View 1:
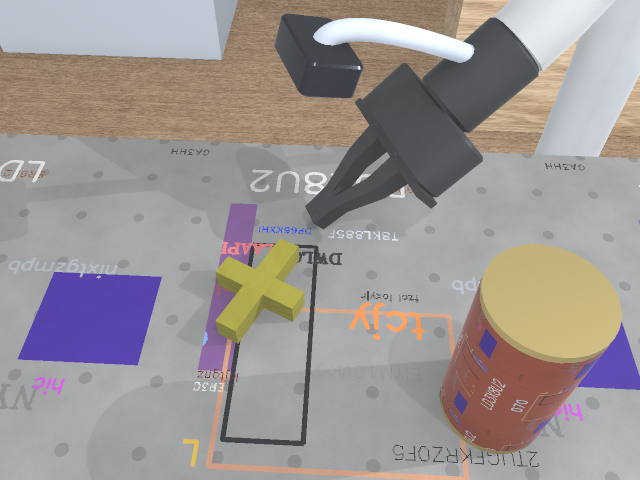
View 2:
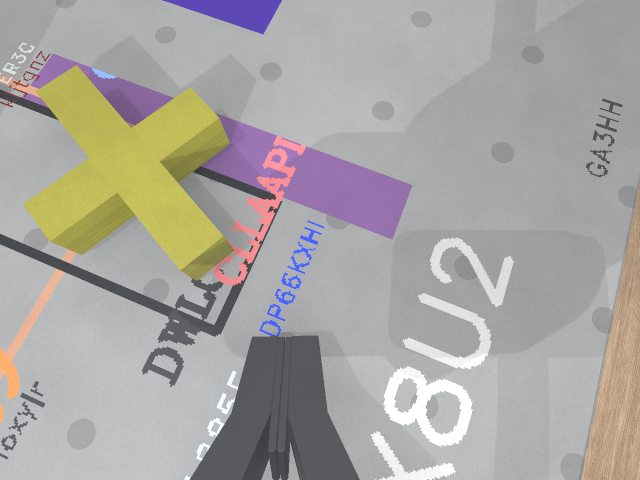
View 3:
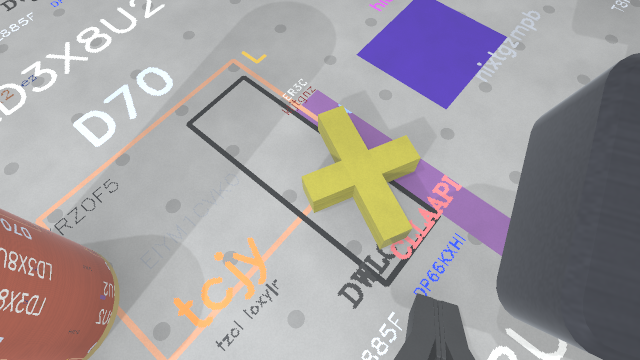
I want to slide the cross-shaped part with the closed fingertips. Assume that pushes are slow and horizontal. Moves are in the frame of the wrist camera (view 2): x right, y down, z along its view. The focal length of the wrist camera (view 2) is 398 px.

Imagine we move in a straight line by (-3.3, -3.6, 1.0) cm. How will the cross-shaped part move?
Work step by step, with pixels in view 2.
The push goes from (286, 351) to (189, 233).
In view 2, it goes mostly up.
The center of mass is at (135, 171).
The push's line passes through the center of mass.
Pushing up, through the center of mass, slides it with almost no turn.
Answer: It slides along with almost no turn.

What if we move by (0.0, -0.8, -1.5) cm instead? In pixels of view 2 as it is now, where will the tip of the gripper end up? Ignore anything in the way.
(281, 336)
